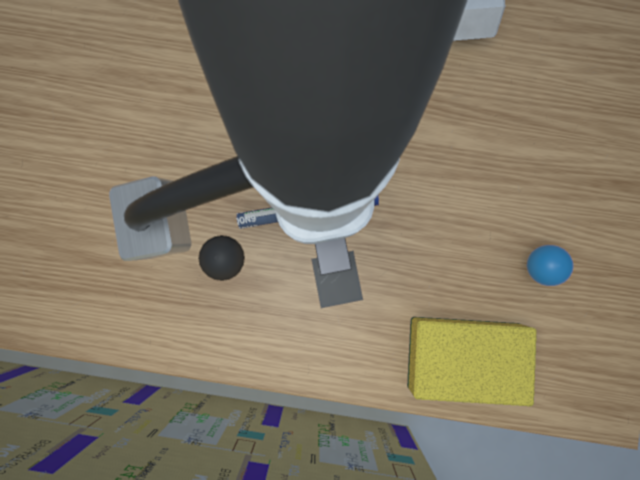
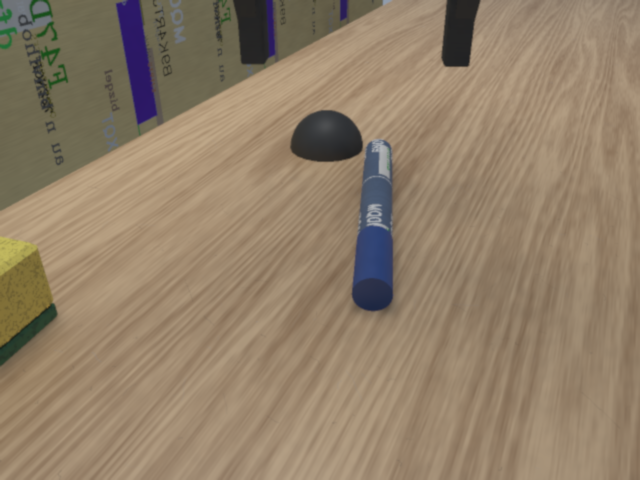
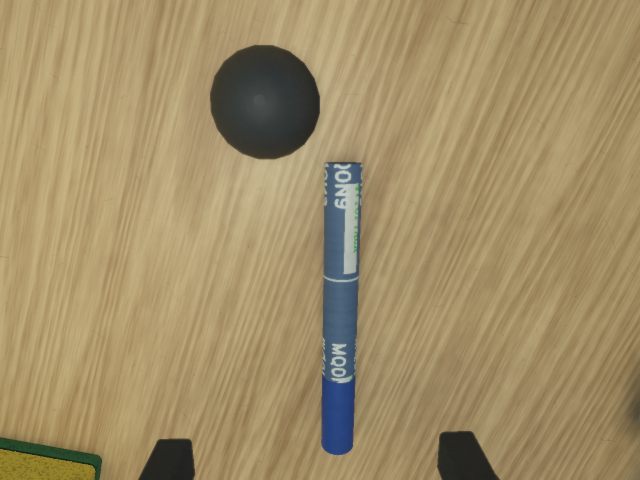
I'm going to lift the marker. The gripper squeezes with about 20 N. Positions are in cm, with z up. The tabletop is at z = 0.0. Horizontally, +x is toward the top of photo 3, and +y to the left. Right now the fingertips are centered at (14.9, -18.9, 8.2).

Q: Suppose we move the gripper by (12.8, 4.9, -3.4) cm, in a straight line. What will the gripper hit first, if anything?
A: Nothing
